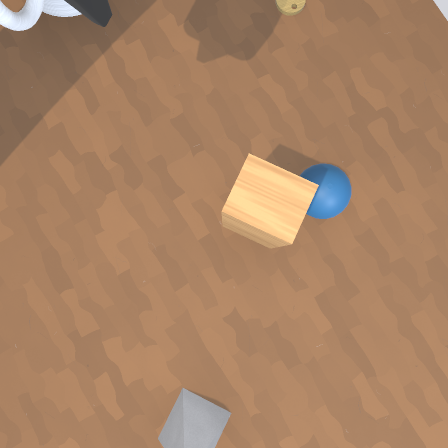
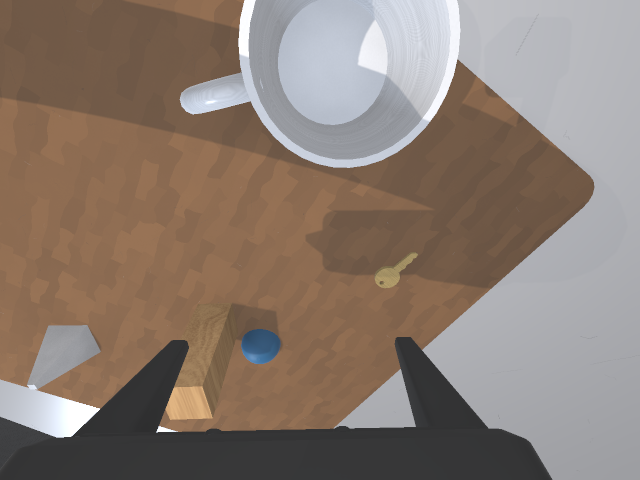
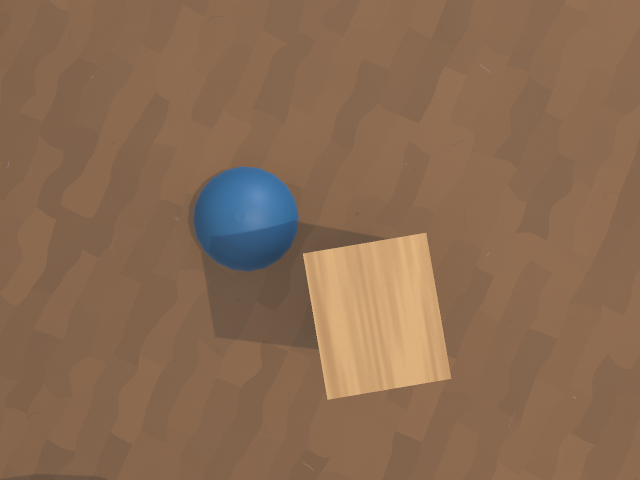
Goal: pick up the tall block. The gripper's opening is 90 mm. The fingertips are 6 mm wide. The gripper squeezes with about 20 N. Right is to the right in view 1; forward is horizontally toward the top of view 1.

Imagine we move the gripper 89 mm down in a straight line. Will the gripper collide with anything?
No
